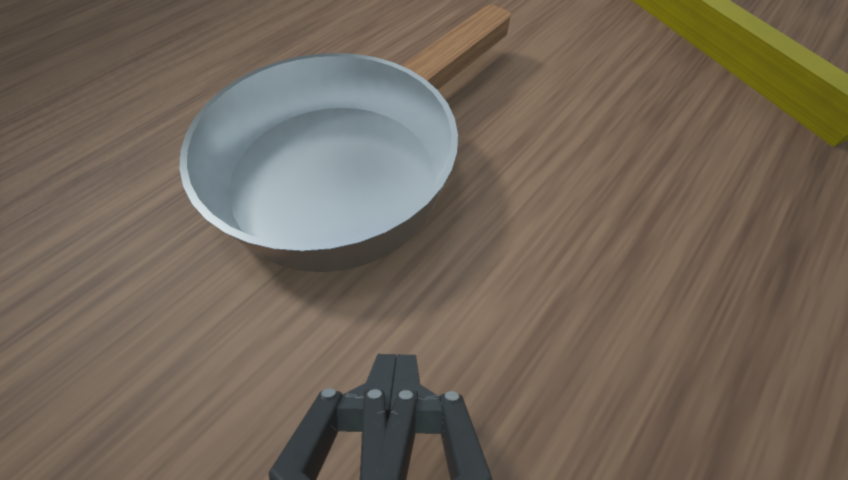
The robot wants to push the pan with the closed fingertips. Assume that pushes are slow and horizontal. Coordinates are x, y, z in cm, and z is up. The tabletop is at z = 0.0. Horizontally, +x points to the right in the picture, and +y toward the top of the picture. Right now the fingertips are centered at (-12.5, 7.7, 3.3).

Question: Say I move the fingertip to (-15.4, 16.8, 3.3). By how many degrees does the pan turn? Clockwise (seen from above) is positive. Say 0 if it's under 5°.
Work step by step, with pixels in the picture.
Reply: The push goes from (396, 364) to (346, 187).
In the picture, it goes mostly up.
The center of mass is at (339, 158). Projected to the push's height, it's at (334, 133).
The push's line passes through the center of mass.
Pushing up, through the center of mass, slides it with almost no turn.
Answer: 0
